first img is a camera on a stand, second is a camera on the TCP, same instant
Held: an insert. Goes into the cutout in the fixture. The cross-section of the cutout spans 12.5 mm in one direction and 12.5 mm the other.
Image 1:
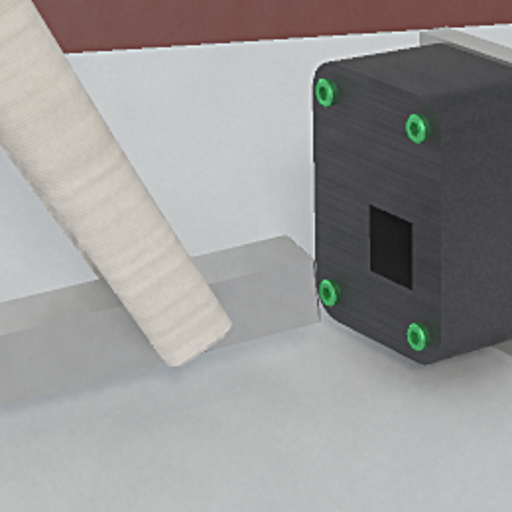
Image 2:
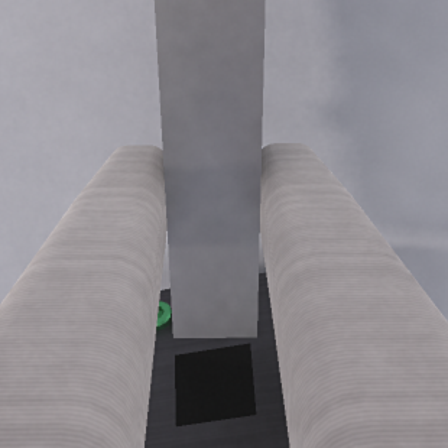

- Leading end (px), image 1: (305, 277)
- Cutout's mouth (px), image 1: (390, 247)
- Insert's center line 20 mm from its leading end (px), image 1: (192, 305)
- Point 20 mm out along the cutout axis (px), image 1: (293, 271)
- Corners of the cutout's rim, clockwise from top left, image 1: (369, 204), (412, 223), (412, 290), (370, 270)
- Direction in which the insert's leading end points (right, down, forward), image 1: [0.84, -0.24, 0.49]
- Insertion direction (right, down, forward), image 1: [0.70, -0.22, 0.68]
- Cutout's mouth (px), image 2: (214, 384)
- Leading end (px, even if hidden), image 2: (214, 307)
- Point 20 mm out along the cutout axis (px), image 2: (183, 312)
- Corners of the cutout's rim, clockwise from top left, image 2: (174, 355), (250, 343), (256, 414), (175, 426)
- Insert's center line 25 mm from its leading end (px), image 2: (212, 183)
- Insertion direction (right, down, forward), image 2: [0.23, 0.70, 0.68]
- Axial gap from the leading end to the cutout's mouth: 15.3 mm
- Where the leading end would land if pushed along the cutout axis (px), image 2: (235, 361)
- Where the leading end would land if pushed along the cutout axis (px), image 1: (378, 259)
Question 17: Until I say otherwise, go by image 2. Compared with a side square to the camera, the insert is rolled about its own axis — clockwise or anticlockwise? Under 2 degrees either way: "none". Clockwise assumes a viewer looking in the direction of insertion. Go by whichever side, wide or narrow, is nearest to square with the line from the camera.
none
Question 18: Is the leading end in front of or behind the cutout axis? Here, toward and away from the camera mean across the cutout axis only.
Behind
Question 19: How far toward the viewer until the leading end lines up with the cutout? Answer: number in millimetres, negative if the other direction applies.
+2.1
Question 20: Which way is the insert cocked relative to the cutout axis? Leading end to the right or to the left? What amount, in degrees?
13 degrees left
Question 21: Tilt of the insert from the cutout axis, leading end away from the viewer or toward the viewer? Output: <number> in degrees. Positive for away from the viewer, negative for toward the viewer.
-2
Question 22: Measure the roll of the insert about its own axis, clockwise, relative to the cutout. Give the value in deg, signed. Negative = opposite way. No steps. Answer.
+1
